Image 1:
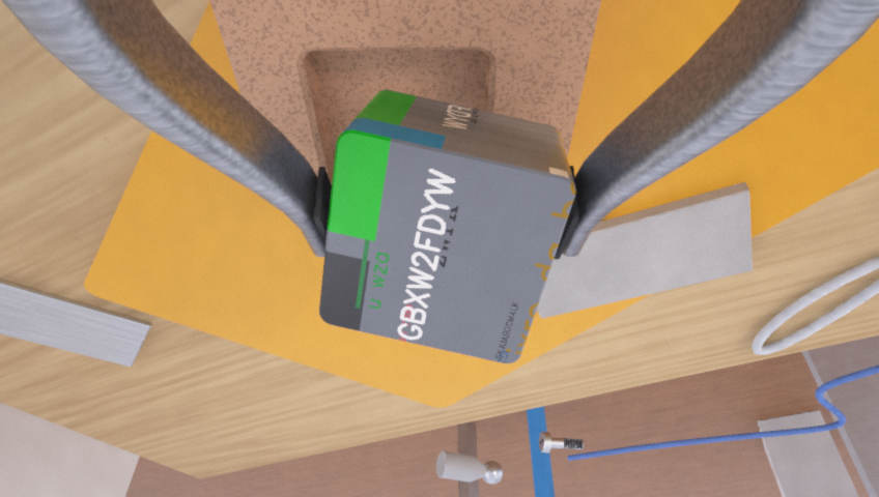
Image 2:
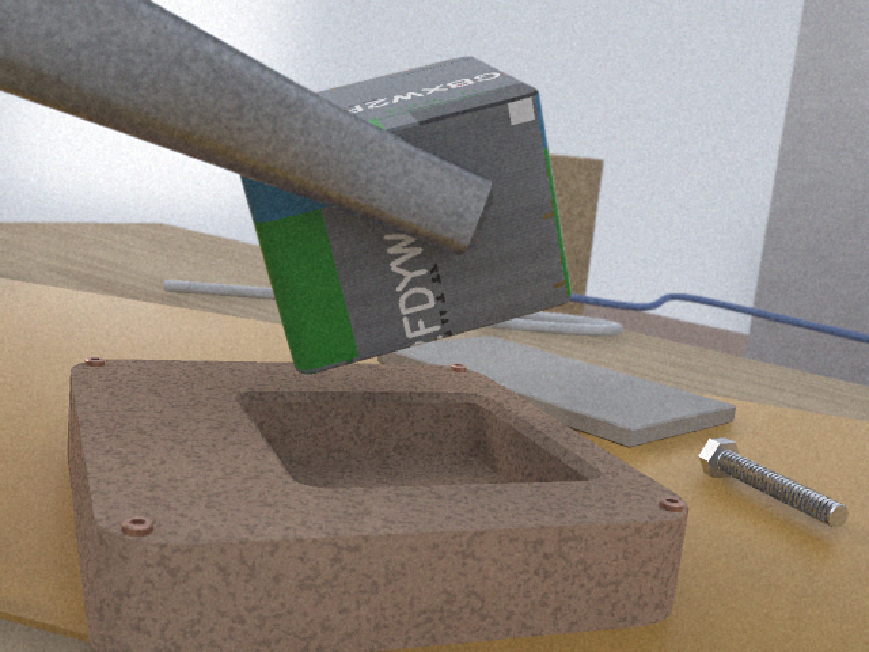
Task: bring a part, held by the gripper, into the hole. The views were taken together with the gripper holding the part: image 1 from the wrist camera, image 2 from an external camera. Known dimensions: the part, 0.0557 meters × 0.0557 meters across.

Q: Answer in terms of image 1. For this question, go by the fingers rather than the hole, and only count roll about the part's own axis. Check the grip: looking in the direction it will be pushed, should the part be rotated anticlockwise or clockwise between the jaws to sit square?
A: It should be rotated anticlockwise between the jaws.
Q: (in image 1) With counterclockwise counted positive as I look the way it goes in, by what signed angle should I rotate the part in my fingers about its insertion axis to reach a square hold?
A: 11.2°
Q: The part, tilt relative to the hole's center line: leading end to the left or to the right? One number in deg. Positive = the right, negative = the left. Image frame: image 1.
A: 6.9
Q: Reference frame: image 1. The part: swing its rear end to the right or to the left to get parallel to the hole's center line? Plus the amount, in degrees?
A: Right, 6.9 deg
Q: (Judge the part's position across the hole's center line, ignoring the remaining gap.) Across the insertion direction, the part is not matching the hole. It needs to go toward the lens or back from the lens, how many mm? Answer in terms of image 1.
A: Toward the lens, 3.6 mm.
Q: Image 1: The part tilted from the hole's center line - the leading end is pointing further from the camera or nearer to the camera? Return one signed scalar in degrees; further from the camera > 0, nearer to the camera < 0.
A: 21.0
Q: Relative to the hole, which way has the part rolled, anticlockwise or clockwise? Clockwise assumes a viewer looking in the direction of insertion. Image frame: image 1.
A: Clockwise
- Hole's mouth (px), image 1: [401, 130]
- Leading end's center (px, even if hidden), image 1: [451, 194]
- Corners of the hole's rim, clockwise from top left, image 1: [300, 53], [491, 52], [482, 191], [330, 192]
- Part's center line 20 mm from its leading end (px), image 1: [444, 221]
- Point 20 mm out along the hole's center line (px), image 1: [398, 170]
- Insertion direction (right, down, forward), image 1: [0.01, -0.76, 0.65]
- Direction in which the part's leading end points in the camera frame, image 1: [0.11, -0.47, 0.87]
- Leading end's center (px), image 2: [413, 292]
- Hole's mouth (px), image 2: [407, 431]
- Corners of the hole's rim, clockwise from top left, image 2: [240, 393], [478, 394], [600, 476], [305, 484]
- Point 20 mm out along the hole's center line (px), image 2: [417, 335]
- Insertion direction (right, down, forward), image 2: [-0.11, 0.98, 0.18]
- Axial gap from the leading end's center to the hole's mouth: 25.9 mm
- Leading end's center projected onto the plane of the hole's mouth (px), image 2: [400, 408]
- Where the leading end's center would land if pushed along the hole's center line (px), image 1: [450, 141]
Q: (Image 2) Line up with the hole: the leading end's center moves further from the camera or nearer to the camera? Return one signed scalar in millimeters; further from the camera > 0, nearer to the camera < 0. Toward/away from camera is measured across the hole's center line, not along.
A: -17.1
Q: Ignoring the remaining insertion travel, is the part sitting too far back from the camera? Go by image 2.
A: Yes.
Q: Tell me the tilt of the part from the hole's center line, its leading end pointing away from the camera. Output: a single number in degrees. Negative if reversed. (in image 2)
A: 13.6
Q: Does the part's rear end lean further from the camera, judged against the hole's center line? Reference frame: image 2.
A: No
